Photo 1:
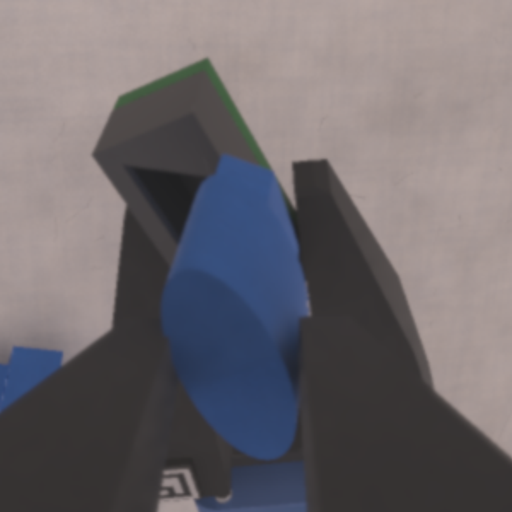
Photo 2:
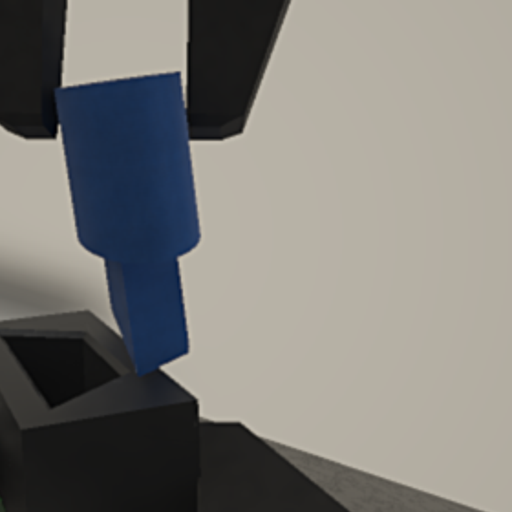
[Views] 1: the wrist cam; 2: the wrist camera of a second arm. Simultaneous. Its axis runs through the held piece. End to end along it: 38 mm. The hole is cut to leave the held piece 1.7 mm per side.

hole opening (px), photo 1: x=204, y=230
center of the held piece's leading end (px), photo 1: x=266, y=211
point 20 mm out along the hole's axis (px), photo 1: x=190, y=302
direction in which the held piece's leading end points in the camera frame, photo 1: [0.12, -0.55, 0.83]
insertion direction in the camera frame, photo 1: [0.03, -0.51, 0.86]
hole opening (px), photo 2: x=62, y=356
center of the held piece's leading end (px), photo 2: x=150, y=338
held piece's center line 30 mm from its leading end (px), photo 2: x=122, y=135
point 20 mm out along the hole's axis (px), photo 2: x=54, y=217
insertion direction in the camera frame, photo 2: [0.04, 0.99, 0.16]
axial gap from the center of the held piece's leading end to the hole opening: 0.9 mm
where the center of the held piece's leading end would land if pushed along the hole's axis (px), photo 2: x=150, y=344
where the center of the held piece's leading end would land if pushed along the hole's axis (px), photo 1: x=266, y=208
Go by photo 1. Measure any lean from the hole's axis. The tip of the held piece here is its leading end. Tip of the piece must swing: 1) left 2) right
1
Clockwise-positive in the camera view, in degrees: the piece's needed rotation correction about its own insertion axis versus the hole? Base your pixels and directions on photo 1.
-11.3°
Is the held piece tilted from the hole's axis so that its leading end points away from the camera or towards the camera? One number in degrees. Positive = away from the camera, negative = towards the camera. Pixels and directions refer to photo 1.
-3.7
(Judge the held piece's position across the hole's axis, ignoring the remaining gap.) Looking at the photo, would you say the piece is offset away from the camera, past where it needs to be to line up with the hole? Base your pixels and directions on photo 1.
No
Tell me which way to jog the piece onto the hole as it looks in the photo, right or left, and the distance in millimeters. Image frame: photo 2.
Left, 12.9 millimeters
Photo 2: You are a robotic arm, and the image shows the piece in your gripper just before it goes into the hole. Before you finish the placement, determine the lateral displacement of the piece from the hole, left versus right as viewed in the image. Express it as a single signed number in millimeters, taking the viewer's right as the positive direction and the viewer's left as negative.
+12.9 mm
